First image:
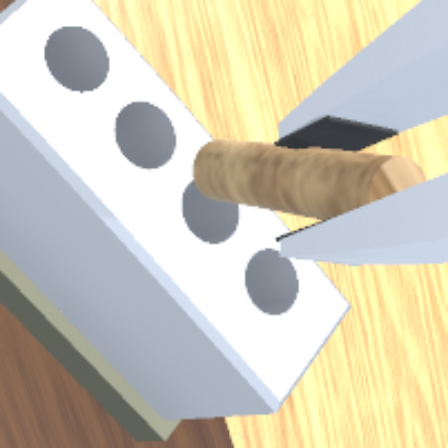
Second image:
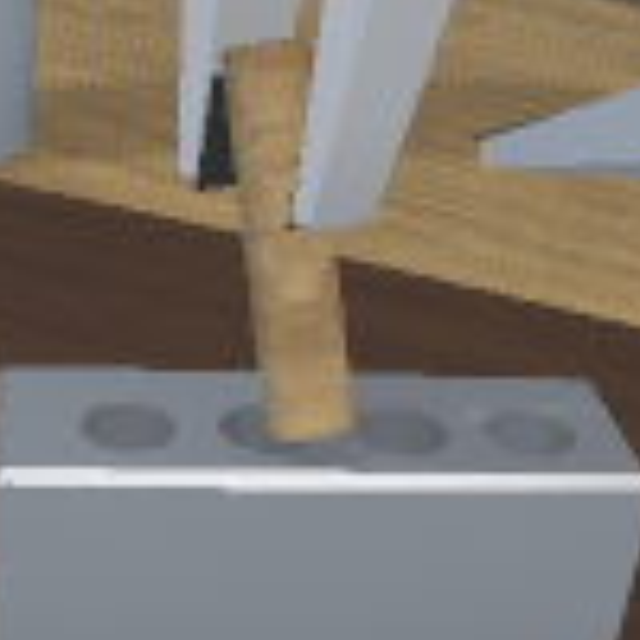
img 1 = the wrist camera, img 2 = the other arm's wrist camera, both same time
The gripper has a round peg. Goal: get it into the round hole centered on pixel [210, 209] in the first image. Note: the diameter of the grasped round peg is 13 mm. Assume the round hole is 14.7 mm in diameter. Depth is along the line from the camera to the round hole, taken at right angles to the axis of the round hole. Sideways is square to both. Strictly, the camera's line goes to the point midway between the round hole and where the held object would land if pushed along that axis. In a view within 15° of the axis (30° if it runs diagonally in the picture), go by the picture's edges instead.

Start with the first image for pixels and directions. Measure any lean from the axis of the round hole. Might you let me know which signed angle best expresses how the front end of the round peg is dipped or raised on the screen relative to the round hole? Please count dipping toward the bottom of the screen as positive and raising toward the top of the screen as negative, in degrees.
-15°
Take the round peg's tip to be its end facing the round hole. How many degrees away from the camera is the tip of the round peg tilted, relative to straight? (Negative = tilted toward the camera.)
9°
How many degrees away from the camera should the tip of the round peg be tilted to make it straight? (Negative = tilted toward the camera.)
-9°
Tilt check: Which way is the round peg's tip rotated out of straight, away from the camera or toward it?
The tip is rotated 9° away from the camera.
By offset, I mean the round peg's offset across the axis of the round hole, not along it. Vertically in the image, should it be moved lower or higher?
Lower
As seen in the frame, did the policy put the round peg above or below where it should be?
Above
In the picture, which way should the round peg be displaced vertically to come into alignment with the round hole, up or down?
Down
